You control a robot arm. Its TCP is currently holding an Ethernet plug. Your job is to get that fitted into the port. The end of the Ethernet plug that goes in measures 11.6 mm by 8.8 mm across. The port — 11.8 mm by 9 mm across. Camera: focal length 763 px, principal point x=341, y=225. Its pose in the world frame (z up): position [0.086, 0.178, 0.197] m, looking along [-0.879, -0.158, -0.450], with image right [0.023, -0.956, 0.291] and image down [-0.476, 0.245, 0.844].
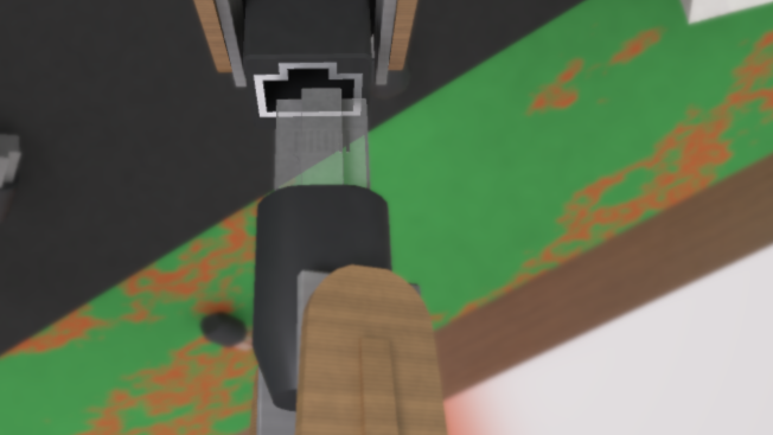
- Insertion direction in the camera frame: [-0.02, -0.88, 0.48]
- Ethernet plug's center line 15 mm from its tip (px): x=322, y=211
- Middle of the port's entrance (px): x=309, y=95
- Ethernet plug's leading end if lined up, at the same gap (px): x=309, y=106

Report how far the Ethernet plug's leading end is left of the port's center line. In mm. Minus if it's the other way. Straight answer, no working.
-1.7

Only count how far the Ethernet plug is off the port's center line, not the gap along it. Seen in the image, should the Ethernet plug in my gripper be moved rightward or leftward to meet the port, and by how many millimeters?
Leftward, 1.7 mm

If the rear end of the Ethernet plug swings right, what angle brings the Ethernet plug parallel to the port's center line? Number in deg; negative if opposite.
0
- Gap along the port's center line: 1.8 mm
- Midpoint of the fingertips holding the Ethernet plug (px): x=335, y=306

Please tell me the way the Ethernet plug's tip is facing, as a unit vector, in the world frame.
[0.00, -0.27, -0.96]
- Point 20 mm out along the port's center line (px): x=309, y=228

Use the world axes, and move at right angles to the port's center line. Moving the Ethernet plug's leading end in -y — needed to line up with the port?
No

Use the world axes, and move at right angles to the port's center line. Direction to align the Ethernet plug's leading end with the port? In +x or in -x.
+x

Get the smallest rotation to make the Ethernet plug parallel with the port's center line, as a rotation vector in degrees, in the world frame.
[0, 0, 0]
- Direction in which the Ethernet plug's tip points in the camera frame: [-0.02, -0.88, 0.48]
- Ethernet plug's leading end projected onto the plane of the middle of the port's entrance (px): x=321, y=102

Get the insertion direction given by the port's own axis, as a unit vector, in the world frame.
[0.00, -0.27, -0.96]

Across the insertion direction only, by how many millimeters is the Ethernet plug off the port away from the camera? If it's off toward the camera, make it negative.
+1.4 mm

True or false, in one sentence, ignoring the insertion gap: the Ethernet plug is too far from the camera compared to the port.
True, it is too far from the camera.
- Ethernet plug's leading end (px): x=321, y=113

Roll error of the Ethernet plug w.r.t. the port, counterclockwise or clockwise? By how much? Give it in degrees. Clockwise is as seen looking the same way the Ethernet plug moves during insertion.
0°
